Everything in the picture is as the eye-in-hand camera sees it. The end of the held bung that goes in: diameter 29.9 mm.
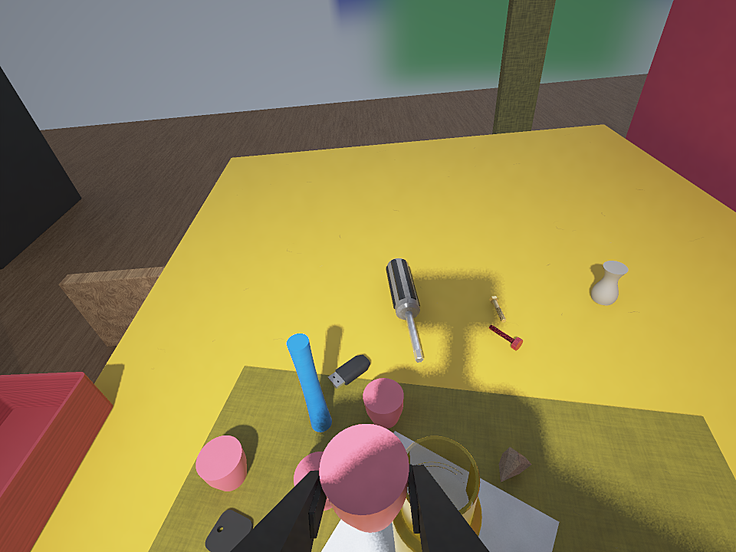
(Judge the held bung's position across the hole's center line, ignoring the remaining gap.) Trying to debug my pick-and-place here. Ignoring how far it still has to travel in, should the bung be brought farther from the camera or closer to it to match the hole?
Farther
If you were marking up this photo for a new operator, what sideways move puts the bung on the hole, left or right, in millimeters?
Right, 28.0 mm
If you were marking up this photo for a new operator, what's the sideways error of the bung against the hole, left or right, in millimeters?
Left, 28.0 mm
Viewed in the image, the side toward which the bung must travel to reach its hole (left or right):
Right
